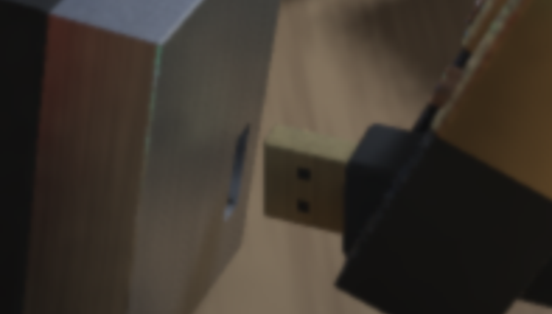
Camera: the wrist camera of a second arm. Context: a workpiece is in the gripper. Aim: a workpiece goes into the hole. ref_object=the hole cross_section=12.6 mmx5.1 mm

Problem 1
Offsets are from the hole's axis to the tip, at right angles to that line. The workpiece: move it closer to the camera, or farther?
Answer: Closer
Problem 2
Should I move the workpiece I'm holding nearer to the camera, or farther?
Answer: I should move it nearer.
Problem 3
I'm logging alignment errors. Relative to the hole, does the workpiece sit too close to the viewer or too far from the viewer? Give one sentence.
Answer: It sits too far from the viewer.
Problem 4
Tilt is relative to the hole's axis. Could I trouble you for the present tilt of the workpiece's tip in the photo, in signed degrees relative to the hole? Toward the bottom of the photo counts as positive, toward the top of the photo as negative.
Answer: +3°
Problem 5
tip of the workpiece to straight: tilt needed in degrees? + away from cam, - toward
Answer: -5°
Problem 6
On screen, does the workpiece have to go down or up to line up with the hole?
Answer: Down
